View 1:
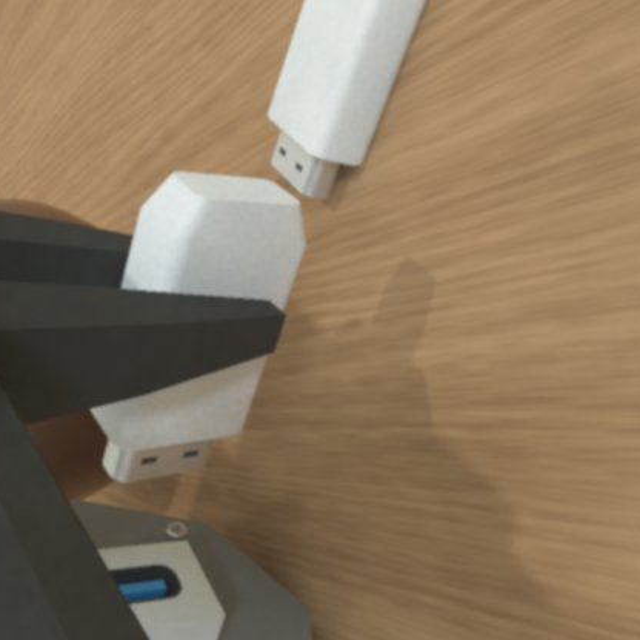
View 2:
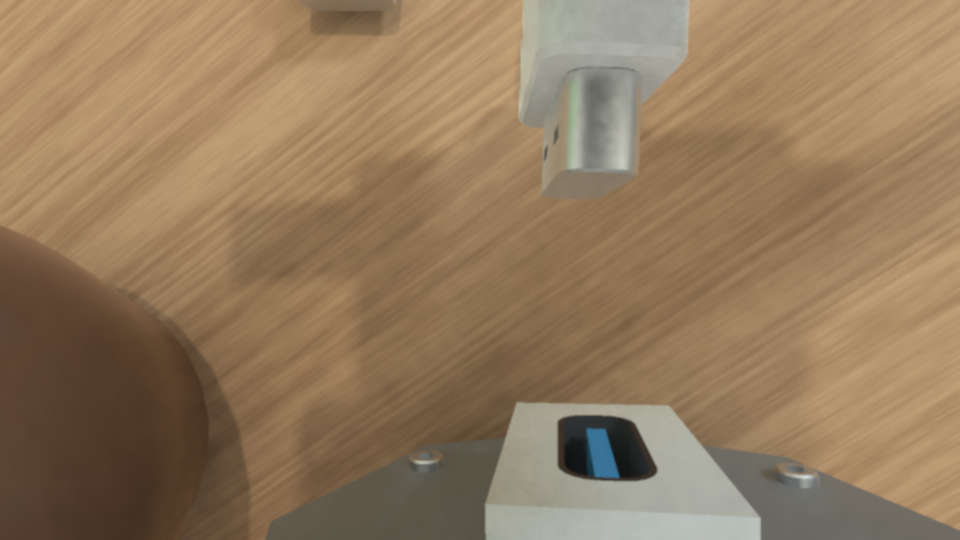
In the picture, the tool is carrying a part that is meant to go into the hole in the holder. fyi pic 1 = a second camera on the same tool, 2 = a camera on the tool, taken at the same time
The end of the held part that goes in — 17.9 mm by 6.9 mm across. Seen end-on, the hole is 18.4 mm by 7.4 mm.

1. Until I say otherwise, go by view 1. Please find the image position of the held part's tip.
(154, 463)
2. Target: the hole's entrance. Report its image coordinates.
(128, 585)
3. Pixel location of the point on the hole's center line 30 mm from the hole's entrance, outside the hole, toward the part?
(165, 447)
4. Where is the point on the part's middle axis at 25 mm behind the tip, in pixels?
(192, 337)
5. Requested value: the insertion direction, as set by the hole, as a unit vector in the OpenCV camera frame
[-0.26, 0.89, 0.37]
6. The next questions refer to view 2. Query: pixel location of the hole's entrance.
(600, 442)
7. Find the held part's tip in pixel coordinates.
(583, 187)
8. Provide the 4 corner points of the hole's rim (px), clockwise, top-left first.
(562, 416), (626, 417), (655, 479), (564, 476)
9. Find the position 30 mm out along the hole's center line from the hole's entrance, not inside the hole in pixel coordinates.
(595, 146)
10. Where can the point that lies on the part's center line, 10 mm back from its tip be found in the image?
(587, 88)
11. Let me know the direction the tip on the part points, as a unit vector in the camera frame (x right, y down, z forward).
[-0.04, 1.00, 0.01]
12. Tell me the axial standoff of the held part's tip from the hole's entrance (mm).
26
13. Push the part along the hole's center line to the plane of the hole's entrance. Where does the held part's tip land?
(587, 443)
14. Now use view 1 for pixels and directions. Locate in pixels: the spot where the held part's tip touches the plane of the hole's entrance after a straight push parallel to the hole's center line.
(124, 580)
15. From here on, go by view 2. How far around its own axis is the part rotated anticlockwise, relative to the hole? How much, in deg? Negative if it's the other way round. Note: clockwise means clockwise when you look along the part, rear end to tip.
8
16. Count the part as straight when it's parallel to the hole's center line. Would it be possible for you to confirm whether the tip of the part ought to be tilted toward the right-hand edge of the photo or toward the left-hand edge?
It ought to be tilted toward the right-hand edge.
